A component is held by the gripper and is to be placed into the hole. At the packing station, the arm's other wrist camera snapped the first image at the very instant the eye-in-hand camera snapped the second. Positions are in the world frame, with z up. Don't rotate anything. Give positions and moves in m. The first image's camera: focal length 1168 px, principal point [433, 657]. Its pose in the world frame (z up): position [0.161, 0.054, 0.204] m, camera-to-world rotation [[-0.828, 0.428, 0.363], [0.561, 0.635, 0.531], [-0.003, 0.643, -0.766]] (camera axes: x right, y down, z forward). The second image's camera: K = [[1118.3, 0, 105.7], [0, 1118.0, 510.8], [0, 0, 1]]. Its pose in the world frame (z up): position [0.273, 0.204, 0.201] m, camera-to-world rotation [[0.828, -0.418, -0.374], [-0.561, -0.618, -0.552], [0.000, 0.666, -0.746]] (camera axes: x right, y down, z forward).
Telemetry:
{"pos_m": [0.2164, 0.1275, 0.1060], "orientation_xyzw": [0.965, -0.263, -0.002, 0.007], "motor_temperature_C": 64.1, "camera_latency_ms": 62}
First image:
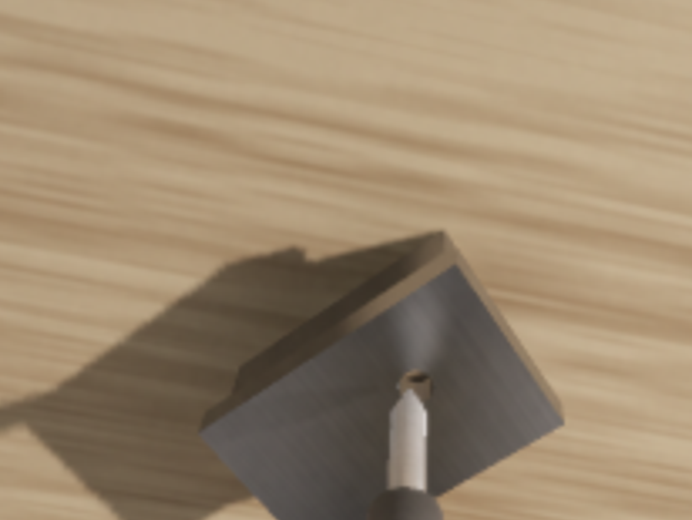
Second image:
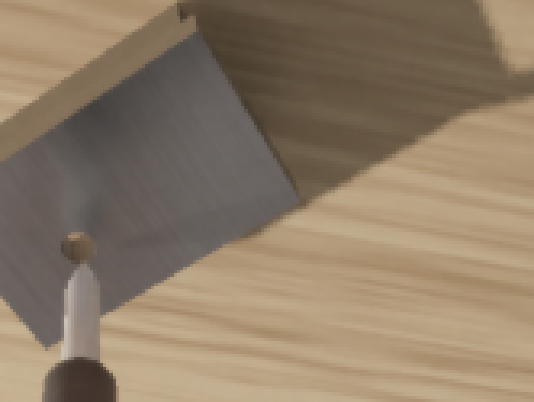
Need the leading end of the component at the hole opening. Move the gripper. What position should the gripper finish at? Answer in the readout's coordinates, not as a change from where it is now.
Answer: [0.2162, 0.1291, 0.1025]
